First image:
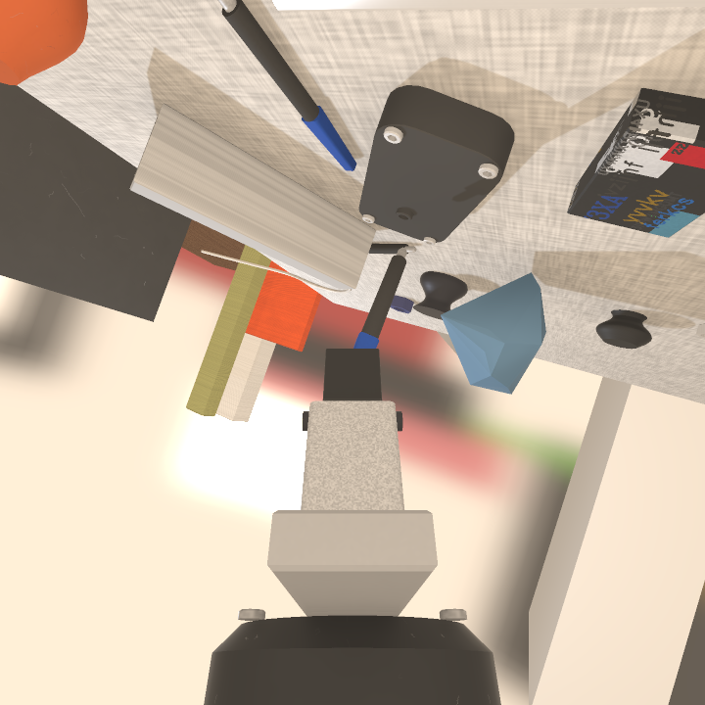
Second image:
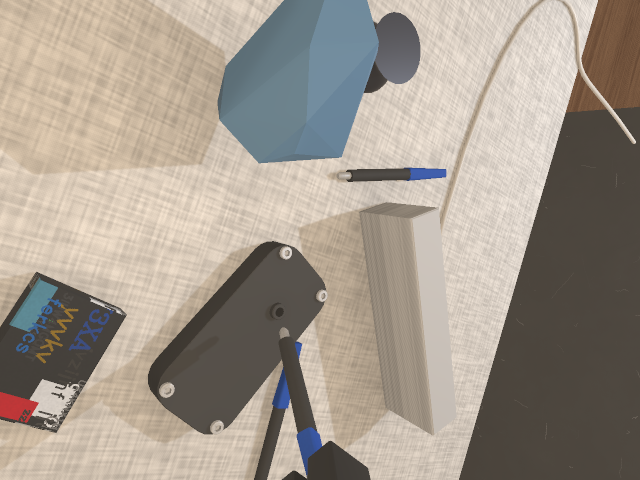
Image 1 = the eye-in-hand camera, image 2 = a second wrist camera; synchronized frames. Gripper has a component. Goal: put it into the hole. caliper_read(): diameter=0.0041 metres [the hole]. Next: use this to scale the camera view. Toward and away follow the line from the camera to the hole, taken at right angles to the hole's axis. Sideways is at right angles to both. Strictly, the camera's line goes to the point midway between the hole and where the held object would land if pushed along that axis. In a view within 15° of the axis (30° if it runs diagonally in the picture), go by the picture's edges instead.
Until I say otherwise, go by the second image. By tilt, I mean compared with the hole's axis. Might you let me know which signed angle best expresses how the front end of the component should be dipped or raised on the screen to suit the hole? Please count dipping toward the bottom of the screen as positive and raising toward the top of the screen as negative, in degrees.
+32°
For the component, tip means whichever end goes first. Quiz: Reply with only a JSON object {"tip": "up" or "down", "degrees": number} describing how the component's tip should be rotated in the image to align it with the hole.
{"tip": "down", "degrees": 32}
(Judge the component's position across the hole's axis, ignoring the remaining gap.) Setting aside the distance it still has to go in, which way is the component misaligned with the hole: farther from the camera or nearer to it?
Nearer
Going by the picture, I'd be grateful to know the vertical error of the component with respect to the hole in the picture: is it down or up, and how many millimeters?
Down, 5.5 mm
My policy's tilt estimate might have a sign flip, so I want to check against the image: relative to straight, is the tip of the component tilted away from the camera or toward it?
The tip is tilted away from the camera.
